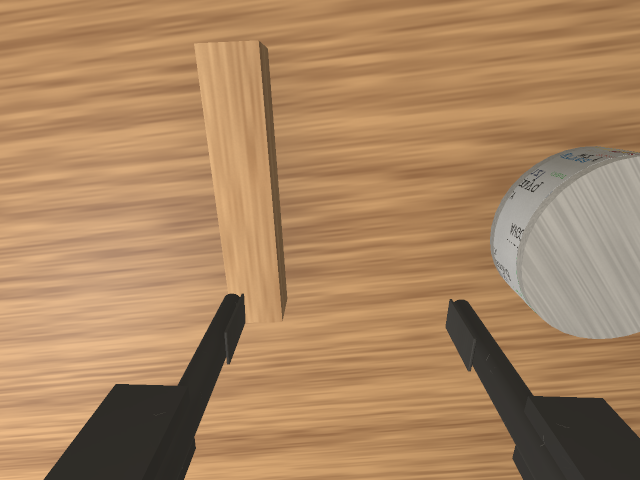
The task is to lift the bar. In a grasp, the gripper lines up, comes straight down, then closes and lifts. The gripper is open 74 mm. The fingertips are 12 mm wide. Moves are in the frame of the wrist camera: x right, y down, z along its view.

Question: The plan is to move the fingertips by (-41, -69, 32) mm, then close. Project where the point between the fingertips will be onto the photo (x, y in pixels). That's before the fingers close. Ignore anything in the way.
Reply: (249, 143)

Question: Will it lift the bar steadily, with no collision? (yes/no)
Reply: yes

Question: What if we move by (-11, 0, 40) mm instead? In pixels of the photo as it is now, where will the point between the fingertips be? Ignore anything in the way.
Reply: (316, 295)

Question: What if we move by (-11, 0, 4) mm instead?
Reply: (315, 308)
